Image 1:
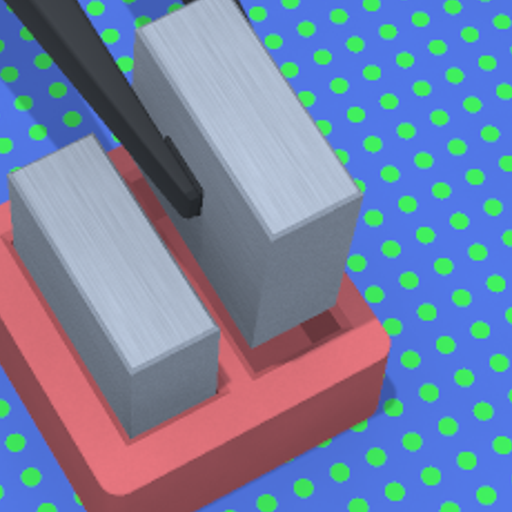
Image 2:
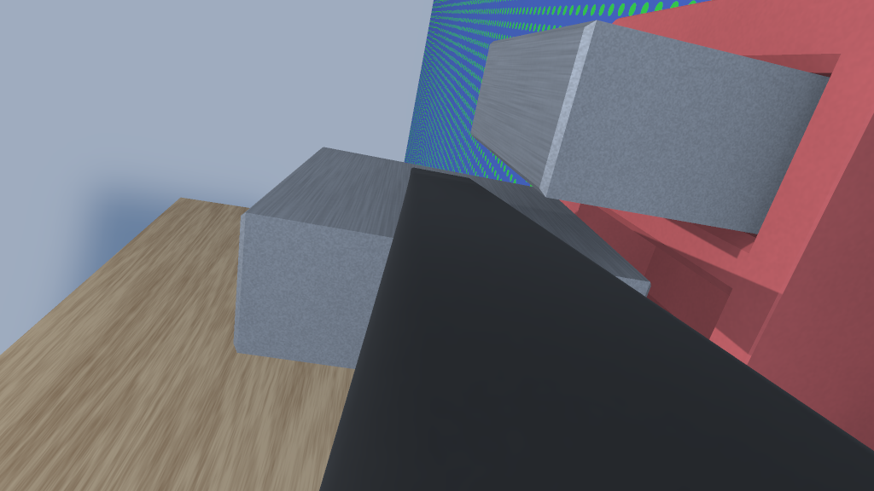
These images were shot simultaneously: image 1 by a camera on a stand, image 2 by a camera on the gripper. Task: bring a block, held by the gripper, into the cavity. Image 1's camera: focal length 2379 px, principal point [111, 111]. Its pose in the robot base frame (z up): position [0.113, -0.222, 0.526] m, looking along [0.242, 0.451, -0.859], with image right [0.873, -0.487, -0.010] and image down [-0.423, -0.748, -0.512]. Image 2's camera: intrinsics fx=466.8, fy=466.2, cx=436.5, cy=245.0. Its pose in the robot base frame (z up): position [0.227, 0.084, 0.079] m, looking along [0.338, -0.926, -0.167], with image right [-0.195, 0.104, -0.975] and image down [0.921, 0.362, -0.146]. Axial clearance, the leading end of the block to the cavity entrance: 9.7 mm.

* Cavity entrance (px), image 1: [234, 250]
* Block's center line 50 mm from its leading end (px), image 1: [244, 131]
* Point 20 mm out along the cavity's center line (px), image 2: [524, 268]
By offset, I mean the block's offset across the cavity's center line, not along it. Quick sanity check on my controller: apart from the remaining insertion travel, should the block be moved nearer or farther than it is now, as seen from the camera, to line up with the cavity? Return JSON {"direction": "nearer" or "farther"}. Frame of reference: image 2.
{"direction": "farther"}
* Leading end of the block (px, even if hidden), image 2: [572, 272]
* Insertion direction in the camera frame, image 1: [0.01, 0.51, 0.86]
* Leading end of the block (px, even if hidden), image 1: [229, 229]
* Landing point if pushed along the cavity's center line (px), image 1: [228, 248]
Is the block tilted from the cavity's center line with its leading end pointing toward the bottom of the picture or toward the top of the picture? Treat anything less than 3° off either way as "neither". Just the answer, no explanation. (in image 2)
neither
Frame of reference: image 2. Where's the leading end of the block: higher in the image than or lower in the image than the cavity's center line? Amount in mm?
Higher, 1 mm
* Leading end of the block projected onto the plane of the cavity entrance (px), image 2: [614, 278]
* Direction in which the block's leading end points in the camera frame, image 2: [0.98, 0.17, 0.11]
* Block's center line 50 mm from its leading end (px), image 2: [339, 232]
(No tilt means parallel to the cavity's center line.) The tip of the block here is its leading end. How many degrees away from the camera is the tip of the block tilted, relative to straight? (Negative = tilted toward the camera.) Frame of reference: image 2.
-3°
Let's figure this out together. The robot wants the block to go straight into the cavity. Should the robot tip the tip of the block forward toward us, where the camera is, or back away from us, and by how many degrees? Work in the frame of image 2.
Back away from us, 3 degrees.
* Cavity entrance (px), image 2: [610, 280]
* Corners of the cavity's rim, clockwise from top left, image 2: [575, 195], [718, 294], [664, 414], [551, 273]
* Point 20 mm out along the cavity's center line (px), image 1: [237, 210]
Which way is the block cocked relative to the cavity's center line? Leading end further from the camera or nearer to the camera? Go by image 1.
Further
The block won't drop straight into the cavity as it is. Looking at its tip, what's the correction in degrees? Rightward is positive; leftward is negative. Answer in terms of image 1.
+2°
